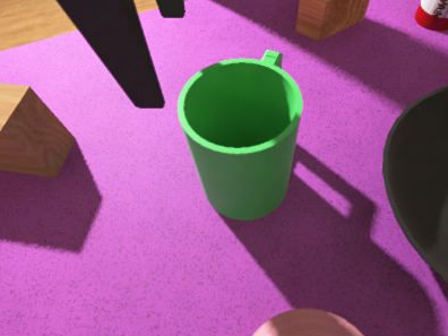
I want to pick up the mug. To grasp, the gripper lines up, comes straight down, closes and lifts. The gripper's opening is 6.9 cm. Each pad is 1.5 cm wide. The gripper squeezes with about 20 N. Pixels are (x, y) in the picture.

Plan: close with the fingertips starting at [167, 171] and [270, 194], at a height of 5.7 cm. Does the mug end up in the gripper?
No.
